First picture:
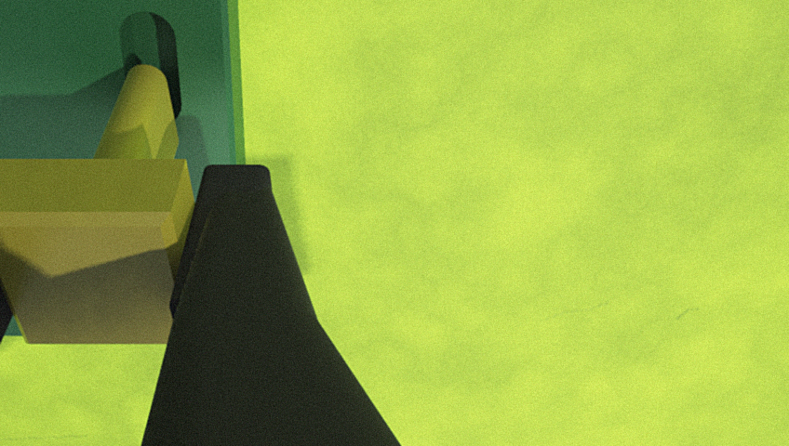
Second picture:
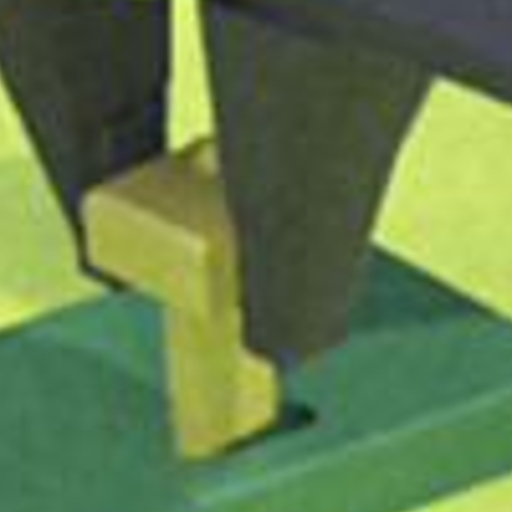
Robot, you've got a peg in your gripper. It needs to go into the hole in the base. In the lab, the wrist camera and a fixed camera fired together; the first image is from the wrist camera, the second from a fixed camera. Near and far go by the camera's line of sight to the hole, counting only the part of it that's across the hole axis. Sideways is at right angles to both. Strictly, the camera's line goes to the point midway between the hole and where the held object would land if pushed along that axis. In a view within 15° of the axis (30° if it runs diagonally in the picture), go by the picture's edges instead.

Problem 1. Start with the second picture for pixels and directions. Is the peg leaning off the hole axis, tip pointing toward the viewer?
No

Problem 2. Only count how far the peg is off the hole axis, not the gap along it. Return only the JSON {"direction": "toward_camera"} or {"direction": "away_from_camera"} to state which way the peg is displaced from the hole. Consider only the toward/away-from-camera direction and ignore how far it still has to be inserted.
{"direction": "toward_camera"}

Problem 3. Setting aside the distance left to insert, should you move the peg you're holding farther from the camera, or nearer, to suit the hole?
Farther

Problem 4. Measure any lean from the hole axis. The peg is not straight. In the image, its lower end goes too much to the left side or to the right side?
right

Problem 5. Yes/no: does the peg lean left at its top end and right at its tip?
yes

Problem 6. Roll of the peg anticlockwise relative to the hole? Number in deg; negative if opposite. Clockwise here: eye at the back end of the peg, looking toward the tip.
3

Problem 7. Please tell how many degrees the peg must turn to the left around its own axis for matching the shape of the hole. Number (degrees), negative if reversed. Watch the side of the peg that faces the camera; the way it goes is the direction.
3

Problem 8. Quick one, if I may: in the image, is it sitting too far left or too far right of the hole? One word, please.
left

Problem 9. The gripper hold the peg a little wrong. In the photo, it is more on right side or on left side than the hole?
Left side
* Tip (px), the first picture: (153, 110)
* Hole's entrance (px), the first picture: (151, 70)
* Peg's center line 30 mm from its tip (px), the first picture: (94, 277)
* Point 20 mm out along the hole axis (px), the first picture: (117, 151)
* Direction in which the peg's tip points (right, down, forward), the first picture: [0.00, -0.67, 0.74]
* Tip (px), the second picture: (224, 429)
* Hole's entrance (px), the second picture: (259, 425)
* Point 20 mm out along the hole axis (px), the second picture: (268, 268)
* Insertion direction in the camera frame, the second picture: [-0.01, 0.92, 0.39]
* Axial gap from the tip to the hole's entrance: 1.0 mm
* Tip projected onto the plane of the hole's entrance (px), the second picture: (224, 437)
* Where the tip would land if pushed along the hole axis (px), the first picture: (155, 107)

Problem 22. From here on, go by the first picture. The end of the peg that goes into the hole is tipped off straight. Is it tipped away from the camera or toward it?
toward

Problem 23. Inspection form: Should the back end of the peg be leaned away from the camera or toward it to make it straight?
The back end should be leaned 7° toward the camera.
